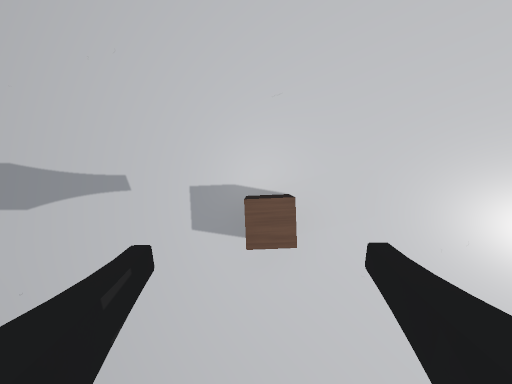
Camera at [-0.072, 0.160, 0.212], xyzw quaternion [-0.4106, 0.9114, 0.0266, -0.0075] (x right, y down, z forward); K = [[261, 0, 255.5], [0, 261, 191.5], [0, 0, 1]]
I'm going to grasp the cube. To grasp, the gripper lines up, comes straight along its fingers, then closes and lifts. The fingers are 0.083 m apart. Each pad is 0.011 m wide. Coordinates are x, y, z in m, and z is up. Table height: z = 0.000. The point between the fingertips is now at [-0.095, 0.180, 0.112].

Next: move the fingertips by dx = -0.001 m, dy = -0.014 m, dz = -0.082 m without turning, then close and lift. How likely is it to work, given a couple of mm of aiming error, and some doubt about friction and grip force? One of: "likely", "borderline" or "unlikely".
likely

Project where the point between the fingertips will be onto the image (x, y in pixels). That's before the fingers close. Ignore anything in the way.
[273, 208]
